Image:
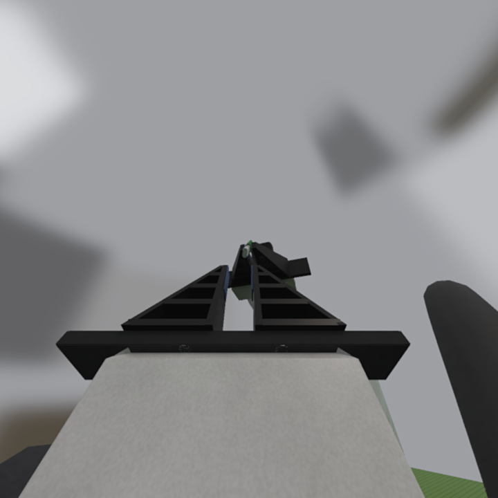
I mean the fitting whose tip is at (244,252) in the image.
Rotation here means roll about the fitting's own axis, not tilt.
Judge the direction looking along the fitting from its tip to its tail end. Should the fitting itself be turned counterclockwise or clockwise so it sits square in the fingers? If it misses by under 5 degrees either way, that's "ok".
Counterclockwise
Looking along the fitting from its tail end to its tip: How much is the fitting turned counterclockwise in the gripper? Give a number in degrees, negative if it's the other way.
+19
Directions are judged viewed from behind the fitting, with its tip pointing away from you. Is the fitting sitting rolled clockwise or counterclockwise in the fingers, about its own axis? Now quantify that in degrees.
Counterclockwise, 19 degrees
